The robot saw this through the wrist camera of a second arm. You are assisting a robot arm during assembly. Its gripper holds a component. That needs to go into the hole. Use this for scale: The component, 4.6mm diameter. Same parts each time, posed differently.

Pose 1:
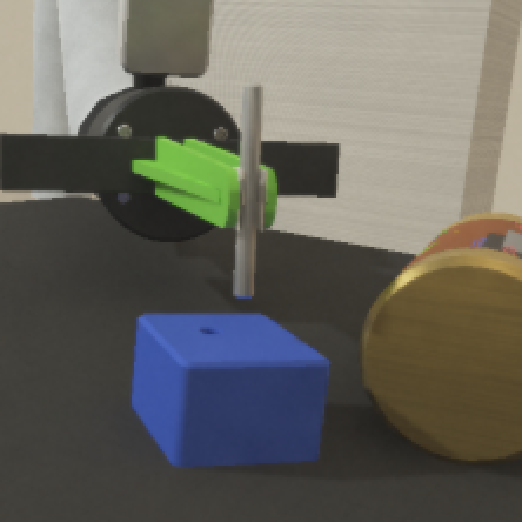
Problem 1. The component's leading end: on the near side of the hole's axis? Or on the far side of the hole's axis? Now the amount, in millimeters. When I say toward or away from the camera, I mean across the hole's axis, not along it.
3 mm to the near side
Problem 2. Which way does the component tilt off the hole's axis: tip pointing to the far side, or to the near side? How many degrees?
1° to the near side
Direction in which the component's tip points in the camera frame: [-0.03, 0.98, 0.18]

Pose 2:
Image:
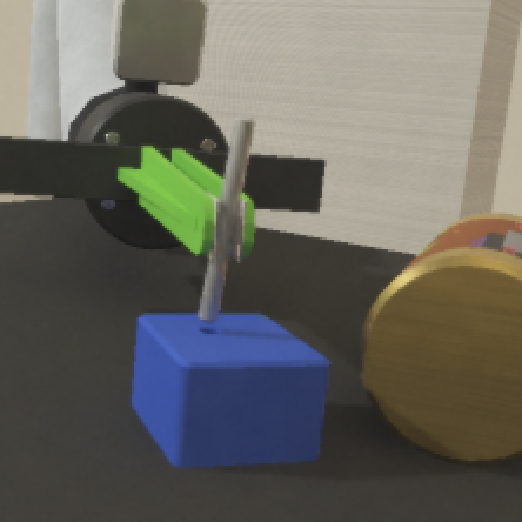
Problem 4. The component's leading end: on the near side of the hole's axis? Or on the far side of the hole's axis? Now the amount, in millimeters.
0 mm
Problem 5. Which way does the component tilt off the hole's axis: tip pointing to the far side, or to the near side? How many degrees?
1° to the far side
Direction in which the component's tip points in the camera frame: [-0.17, 0.96, 0.23]

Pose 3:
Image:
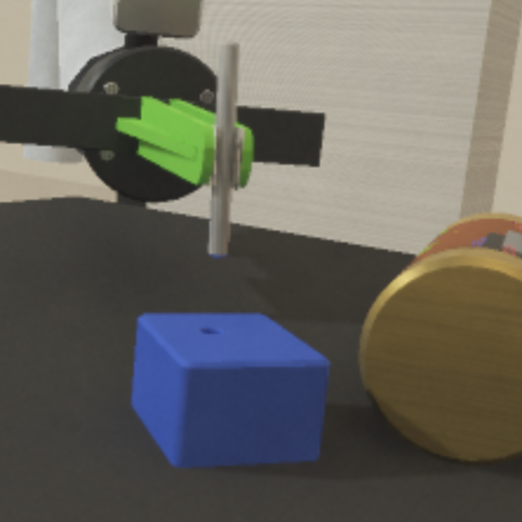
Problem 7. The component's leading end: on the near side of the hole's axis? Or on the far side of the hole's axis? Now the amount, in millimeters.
0 mm
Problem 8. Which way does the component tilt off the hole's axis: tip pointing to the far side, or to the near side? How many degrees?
1° to the near side
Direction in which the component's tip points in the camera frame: [-0.05, 0.98, 0.19]

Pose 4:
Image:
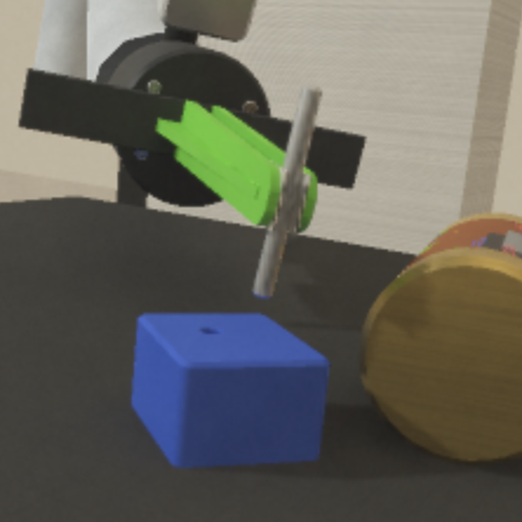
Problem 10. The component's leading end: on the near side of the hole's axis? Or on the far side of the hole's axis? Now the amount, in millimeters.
4 mm to the near side
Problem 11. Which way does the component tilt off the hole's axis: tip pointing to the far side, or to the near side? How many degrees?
3° to the far side
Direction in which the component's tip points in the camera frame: [-0.21, 0.94, 0.25]

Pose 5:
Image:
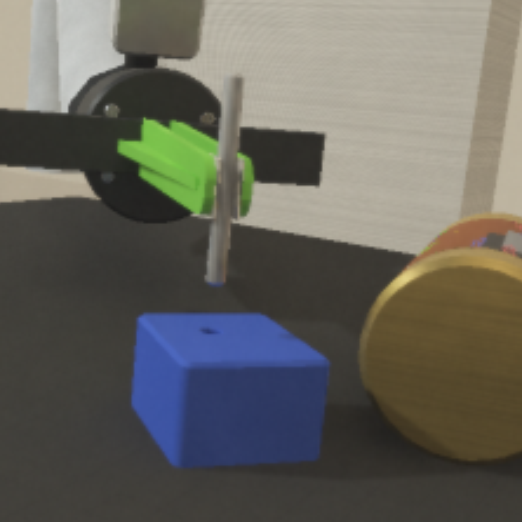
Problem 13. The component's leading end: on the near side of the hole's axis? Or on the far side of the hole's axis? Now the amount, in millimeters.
0 mm
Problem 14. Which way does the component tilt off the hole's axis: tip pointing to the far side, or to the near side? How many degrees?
0°
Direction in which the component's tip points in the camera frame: [-0.08, 0.98, 0.21]

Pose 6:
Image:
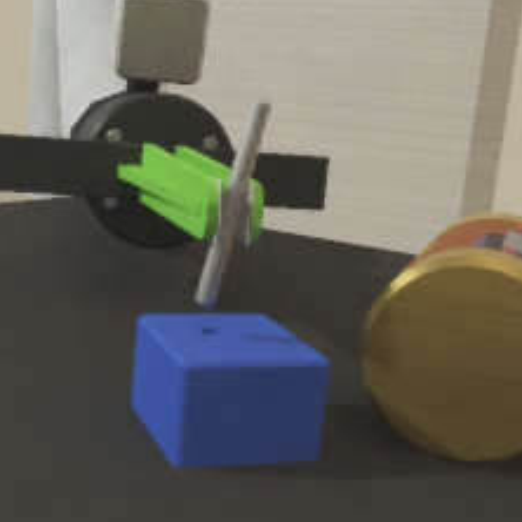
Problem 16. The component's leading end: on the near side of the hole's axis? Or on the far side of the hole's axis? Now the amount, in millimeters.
3 mm to the near side
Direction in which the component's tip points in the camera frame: [-0.26, 0.94, 0.20]

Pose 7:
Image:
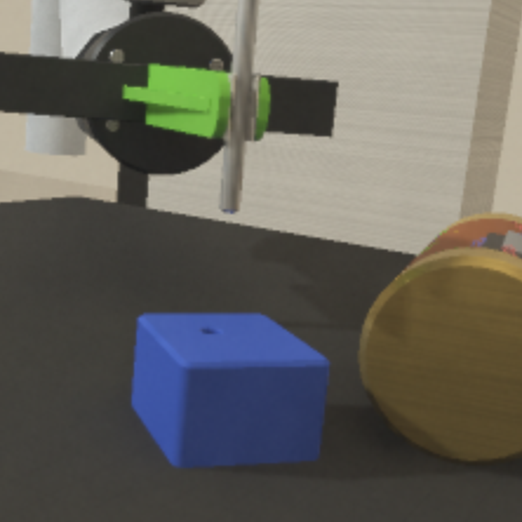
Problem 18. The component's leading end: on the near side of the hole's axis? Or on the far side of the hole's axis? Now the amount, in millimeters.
7 mm to the near side
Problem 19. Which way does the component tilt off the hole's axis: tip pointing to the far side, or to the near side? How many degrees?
0°
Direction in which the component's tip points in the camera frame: [-0.08, 0.98, 0.21]

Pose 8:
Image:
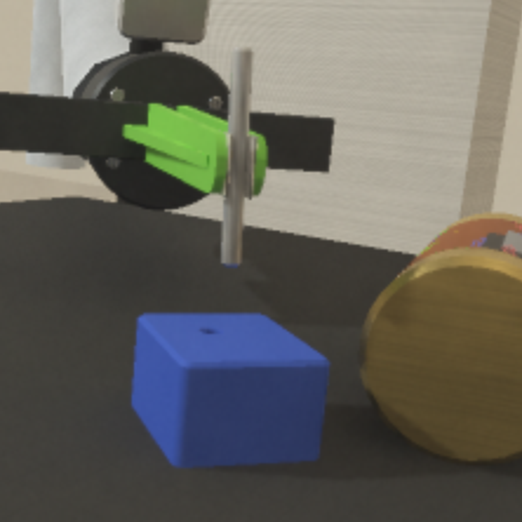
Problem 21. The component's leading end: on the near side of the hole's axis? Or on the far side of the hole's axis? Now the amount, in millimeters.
4 mm to the near side
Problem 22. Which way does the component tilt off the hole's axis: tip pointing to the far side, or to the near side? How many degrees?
0°
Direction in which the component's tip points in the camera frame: [-0.05, 0.98, 0.20]
